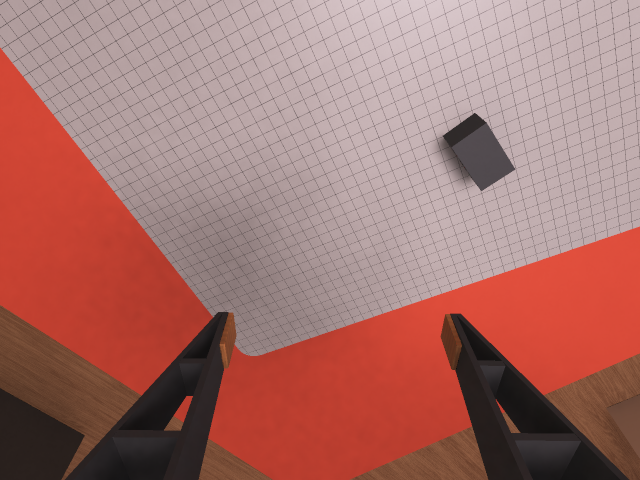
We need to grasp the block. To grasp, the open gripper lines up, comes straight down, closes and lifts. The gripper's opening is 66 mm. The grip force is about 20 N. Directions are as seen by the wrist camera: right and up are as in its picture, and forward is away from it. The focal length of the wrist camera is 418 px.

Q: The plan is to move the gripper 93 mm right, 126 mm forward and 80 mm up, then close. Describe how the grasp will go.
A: It's held firmly, and lifts cleanly.

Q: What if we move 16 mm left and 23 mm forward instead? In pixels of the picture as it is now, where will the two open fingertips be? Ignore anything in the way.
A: (205, 310) and (382, 311)

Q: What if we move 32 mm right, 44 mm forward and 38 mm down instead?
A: (330, 391) and (486, 392)
